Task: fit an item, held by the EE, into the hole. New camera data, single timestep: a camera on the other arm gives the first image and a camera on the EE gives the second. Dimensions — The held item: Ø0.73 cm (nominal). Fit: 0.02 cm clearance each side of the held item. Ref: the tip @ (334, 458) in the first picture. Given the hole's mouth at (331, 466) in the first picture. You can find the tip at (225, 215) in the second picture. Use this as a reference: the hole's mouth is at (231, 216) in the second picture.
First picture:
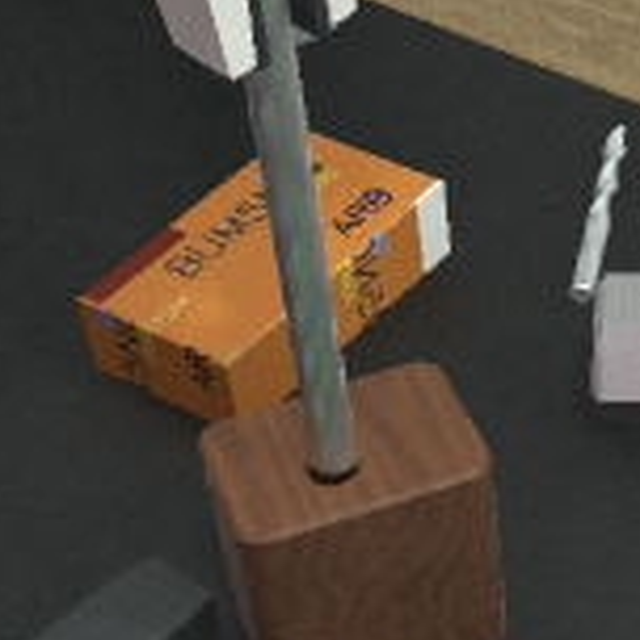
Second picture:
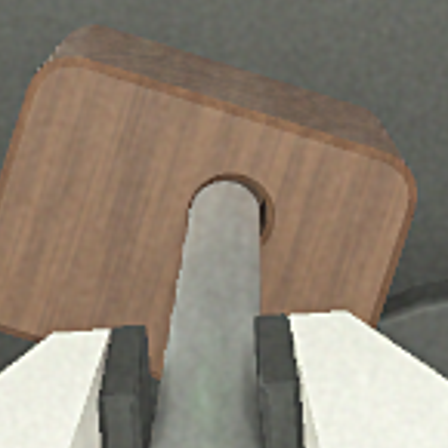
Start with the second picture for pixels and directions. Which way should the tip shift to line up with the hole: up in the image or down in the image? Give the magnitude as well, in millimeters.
down, 0.4 mm
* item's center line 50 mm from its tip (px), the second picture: (216, 325)
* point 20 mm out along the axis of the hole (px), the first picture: (314, 370)

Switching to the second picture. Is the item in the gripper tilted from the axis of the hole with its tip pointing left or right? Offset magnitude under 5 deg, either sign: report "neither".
neither

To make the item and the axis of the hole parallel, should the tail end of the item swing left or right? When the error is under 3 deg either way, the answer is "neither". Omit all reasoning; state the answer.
neither

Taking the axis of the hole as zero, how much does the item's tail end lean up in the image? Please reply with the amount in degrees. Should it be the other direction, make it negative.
-1

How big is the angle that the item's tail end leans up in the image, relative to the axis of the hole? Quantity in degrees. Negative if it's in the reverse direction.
-1
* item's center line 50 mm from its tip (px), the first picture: (290, 192)
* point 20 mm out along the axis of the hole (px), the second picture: (232, 251)
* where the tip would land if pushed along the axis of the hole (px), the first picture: (335, 465)
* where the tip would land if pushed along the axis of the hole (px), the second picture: (225, 213)

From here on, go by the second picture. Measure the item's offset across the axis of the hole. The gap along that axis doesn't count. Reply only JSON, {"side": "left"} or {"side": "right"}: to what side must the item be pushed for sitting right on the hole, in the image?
{"side": "right"}

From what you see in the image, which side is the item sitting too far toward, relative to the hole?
The left
